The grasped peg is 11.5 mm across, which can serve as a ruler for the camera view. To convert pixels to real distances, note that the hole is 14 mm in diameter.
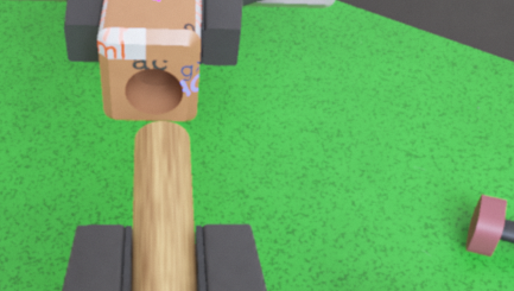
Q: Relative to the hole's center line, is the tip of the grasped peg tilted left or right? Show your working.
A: Tip at (162, 141)
30 mm back along its center line: (163, 260)
If it were straight, that would be at (155, 257)
The difference has a component of 8.4 px right
At about 5.58 px/mm, that's 8.4 / 5.58 = 1.5 mm
Its tail end leans asin(1.5 / 30) = 3° that way, so its tip points left
=> Left
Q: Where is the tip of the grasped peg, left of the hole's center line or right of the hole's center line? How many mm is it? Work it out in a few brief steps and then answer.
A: Tip at (162, 141), hole at (154, 92)
Gap along the axis ≈ 23.6 mm
Pushed straight in, it lands at (166, 71)
Its miss has a component of 10.6 px right
Scale that way ≈ 4.24 px/mm
Offset = 10.6 / 4.24 = 2.5 mm
=> Right, 2.5 mm
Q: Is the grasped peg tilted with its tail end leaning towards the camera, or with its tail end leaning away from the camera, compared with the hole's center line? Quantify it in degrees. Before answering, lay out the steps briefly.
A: If it were straight, the grasped peg would be seen about 44° from end-on
It's seen about 45° from end-on
Its tail end leans 45 - 44 = 1° away from the camera, so its tip points towards the camera
=> Away, 1°
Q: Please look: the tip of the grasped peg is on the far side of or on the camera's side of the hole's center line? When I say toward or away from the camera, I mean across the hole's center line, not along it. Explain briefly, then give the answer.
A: Tip at (162, 141), hole at (154, 92)
Gap along the axis ≈ 23.6 mm
Pushed straight in, it lands at (166, 71)
Its miss has a component of 22.1 px towards the camera
Scale that way ≈ 3.4 px/mm
Offset = 22.1 / 3.4 = 6.5 mm
=> Camera's side
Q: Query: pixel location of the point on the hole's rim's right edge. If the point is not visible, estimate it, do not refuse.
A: (183, 94)
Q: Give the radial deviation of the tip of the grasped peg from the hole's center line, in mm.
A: 7.0 mm
